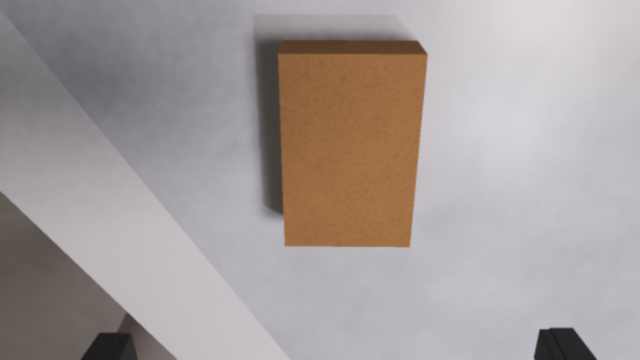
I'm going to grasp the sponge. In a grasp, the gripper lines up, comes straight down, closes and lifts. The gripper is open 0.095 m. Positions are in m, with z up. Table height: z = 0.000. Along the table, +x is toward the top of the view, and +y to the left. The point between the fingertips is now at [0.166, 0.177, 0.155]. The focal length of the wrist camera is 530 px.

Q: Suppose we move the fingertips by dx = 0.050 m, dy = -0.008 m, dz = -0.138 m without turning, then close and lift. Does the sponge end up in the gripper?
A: No.

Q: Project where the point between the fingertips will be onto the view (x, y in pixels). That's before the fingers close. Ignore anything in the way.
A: [350, 22]

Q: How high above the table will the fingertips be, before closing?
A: 0.018 m

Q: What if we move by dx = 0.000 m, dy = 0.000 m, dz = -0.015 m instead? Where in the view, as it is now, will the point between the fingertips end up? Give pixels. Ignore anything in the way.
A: [333, 302]
